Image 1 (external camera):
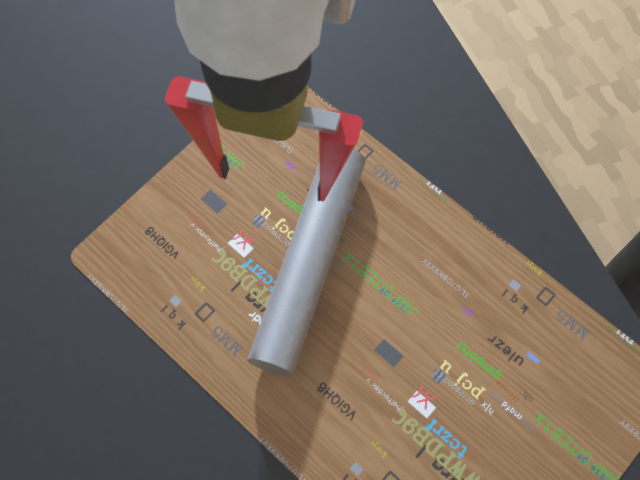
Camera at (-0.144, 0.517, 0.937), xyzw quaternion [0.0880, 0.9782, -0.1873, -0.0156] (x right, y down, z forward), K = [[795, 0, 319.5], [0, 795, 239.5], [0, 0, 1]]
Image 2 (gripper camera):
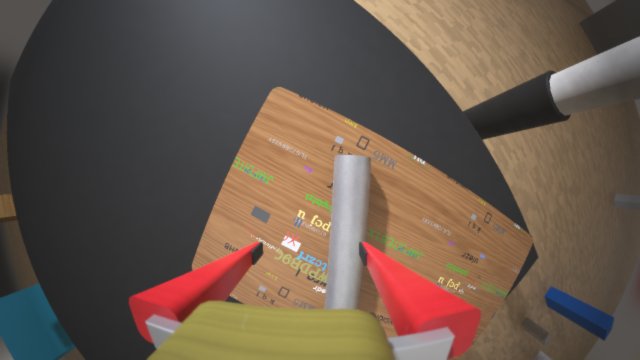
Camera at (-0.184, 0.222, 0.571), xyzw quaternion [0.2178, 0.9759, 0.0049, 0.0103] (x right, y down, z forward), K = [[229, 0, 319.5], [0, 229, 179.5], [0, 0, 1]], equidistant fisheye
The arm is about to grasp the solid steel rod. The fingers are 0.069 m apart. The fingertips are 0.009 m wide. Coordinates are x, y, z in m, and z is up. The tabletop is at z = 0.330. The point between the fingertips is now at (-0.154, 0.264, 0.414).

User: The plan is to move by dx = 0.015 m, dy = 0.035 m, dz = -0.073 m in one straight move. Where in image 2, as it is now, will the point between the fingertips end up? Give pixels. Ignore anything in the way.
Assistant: (316, 261)

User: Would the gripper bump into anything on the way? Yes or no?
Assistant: Yes
